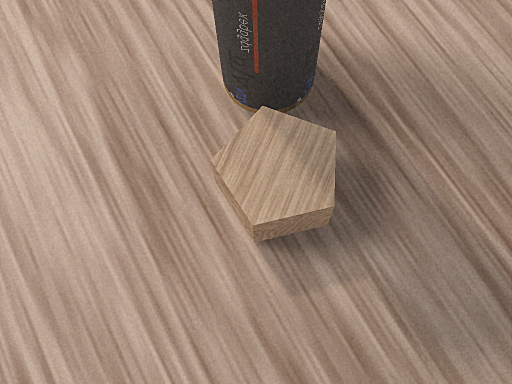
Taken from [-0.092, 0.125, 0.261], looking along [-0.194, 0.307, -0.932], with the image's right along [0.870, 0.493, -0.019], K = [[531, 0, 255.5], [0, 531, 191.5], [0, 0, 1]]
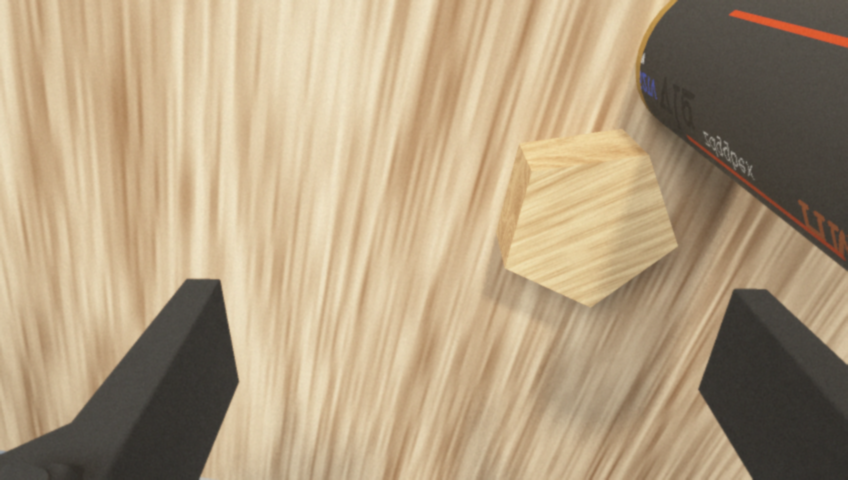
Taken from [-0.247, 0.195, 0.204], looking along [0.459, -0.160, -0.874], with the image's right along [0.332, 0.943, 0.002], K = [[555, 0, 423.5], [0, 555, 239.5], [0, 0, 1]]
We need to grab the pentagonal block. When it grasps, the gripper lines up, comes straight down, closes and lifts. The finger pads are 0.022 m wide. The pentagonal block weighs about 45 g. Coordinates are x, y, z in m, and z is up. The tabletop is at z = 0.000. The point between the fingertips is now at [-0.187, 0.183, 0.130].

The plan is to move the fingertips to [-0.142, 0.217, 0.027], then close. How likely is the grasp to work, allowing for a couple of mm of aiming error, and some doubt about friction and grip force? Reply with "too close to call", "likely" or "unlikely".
too close to call
